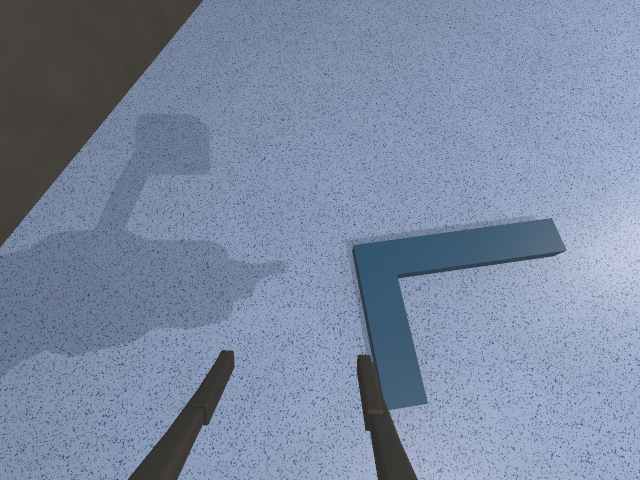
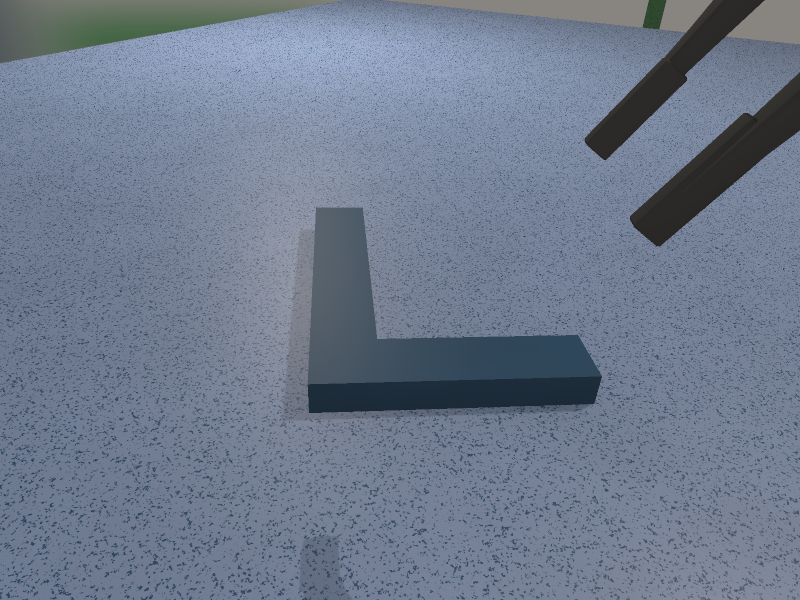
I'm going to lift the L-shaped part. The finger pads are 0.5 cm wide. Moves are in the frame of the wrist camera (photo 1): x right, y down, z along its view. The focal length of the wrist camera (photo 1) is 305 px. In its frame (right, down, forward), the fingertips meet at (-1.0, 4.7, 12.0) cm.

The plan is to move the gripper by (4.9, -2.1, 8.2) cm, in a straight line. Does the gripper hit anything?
No

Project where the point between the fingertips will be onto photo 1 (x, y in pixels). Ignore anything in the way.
(379, 280)

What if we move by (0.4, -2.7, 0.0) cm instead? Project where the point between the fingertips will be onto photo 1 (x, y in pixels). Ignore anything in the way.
(305, 292)

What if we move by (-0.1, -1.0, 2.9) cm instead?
(299, 316)
